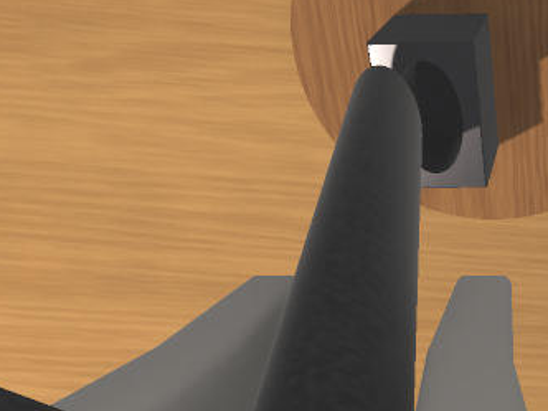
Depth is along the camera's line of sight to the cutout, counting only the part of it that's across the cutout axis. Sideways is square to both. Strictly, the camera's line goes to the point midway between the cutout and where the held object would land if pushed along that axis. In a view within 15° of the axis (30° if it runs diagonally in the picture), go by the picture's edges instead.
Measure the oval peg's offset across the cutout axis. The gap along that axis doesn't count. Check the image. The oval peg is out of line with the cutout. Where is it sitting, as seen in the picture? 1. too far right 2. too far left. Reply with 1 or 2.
2
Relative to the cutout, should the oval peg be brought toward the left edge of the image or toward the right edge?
It should be brought toward the right edge.
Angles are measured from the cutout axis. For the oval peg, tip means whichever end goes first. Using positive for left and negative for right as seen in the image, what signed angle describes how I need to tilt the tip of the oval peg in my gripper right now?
-8°
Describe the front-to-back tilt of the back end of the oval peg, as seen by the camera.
Leaning toward the camera
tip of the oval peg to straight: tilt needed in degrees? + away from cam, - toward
-8°
